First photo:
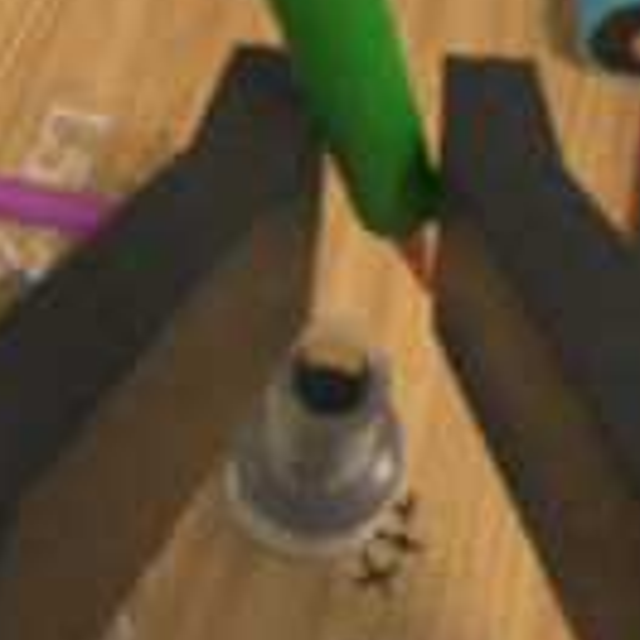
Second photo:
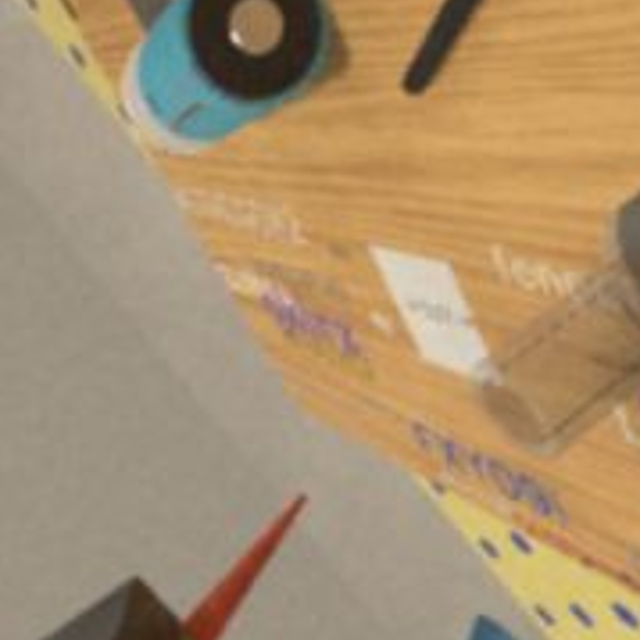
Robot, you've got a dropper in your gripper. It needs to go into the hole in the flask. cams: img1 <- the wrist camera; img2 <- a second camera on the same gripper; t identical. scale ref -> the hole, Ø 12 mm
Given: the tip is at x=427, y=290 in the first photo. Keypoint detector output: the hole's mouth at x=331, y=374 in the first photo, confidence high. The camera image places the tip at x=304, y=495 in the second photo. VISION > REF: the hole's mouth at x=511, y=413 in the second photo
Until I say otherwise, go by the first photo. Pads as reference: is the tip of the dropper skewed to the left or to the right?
right
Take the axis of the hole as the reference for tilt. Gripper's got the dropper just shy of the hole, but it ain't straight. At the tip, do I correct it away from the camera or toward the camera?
Toward
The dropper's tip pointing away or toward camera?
away
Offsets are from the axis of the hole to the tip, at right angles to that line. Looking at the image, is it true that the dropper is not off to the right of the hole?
No
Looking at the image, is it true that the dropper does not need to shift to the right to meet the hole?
Yes
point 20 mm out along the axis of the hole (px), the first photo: x=342, y=322
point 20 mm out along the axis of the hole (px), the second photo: x=405, y=498
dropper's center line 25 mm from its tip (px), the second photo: x=197, y=635
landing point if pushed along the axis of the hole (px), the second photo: x=477, y=359
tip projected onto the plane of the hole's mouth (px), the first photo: x=399, y=377
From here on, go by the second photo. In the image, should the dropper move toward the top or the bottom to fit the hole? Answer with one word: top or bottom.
bottom
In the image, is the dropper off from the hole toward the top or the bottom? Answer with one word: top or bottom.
top
